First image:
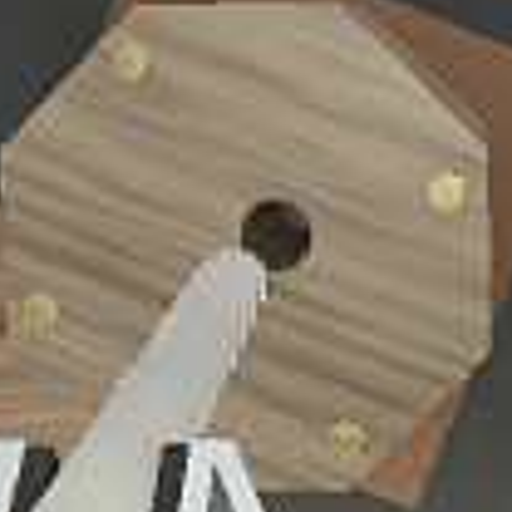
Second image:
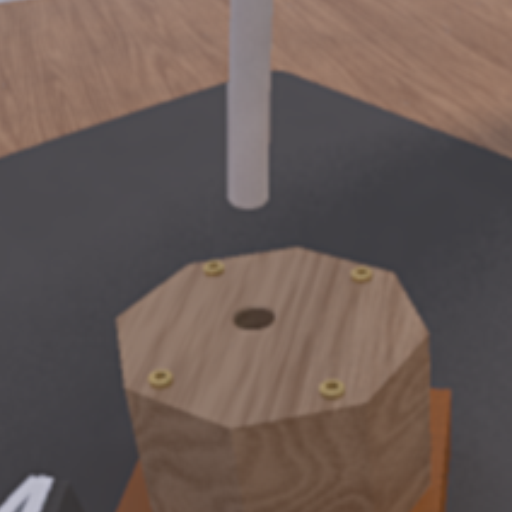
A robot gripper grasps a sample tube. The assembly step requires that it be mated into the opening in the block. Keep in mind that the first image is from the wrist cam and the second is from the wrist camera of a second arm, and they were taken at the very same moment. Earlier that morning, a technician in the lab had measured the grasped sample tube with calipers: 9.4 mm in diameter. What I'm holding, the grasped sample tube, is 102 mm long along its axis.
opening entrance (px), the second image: (254, 317)
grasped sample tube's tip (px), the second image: (248, 200)
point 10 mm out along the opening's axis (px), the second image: (250, 282)
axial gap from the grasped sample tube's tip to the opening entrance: 32.7 mm
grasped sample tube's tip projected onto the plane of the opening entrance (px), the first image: (268, 244)
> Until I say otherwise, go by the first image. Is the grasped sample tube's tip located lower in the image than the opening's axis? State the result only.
yes
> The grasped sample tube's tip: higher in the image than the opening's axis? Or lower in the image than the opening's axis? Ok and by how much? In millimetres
lower, 1.1 mm
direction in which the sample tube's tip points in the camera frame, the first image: [0.01, -0.11, 0.99]
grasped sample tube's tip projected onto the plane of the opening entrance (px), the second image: (259, 318)
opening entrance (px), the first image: (274, 236)
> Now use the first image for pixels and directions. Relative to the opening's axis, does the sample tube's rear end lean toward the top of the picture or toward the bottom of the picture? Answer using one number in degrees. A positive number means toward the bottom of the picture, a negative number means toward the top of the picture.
5
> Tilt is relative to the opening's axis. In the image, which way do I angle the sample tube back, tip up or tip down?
Tip down
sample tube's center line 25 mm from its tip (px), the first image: (201, 336)
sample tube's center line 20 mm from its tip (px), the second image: (248, 120)
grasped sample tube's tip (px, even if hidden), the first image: (233, 281)
